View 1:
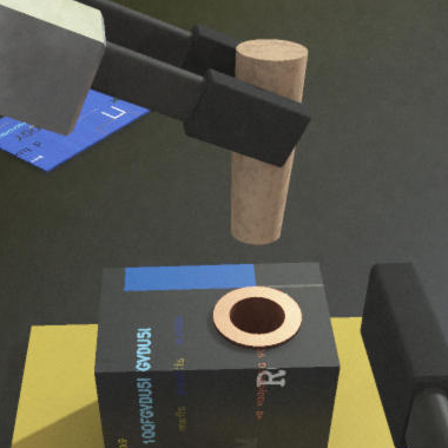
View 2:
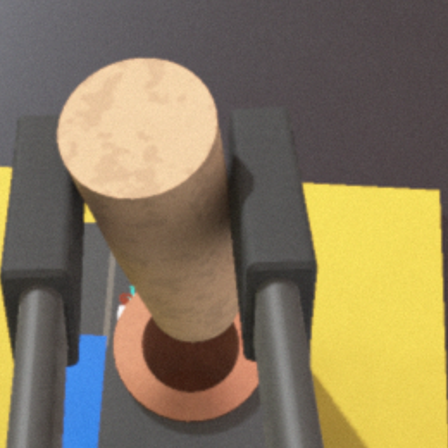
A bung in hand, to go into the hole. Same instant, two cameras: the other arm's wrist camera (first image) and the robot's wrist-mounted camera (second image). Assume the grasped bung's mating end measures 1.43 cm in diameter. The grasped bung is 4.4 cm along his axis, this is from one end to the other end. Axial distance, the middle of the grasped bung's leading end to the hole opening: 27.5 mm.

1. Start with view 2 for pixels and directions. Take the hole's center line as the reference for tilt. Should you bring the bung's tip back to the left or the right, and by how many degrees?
The left, 8.5°
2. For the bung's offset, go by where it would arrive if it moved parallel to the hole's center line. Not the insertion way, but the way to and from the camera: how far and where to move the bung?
1.6 mm farther from the camera
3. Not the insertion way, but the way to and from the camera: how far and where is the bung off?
1.6 mm too close to the camera
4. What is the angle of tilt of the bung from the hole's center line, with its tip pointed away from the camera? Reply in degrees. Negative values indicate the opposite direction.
-3.0
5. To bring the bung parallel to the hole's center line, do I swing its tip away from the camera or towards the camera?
away
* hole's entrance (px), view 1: (257, 315)
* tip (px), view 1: (255, 232)
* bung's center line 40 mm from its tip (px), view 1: (270, 67)
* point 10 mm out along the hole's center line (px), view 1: (258, 286)
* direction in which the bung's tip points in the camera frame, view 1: [-0.01, 0.81, 0.59]
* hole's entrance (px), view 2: (190, 344)
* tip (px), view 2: (194, 297)
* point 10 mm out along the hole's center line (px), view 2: (191, 325)
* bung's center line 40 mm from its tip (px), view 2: (143, 146)
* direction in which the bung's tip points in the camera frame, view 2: [0.16, 0.44, 0.88]
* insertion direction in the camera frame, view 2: [0.02, 0.39, 0.92]
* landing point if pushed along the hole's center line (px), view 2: (191, 354)
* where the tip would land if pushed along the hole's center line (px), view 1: (251, 315)
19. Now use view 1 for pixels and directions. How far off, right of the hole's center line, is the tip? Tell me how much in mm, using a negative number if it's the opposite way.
-1.5
